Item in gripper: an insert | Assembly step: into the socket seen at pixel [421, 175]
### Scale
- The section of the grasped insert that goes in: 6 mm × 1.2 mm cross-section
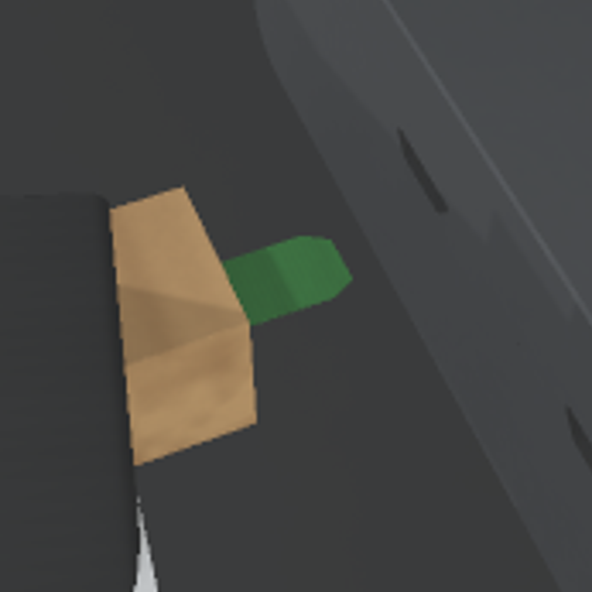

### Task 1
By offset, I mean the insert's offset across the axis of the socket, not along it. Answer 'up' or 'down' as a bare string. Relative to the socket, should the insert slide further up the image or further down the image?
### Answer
up

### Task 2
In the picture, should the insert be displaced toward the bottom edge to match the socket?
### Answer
No

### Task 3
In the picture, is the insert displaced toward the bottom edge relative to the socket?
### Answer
Yes

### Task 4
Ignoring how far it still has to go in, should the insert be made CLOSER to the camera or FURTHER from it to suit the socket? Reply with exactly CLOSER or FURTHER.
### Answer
CLOSER
